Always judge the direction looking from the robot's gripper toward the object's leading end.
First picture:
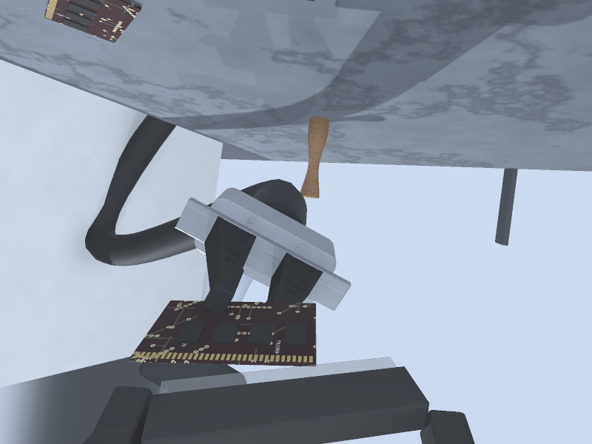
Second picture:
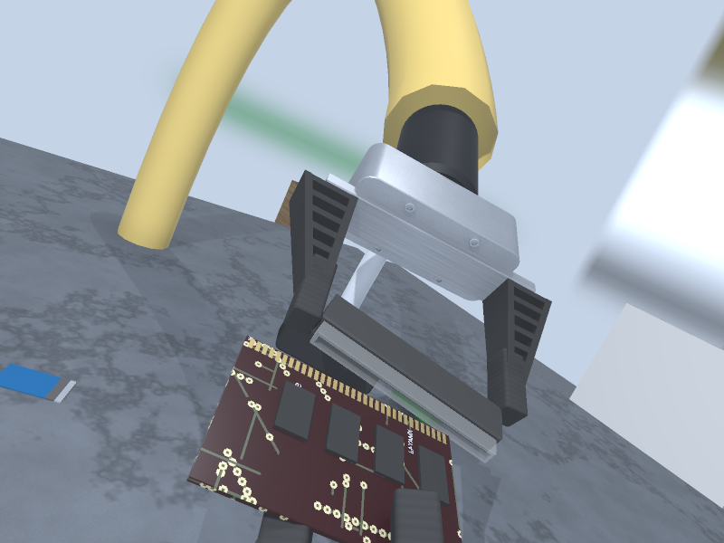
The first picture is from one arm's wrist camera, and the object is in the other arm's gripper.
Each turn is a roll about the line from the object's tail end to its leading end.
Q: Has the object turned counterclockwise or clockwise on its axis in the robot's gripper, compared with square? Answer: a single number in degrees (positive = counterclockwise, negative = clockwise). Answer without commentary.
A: -29.3
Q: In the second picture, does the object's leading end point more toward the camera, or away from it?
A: Away
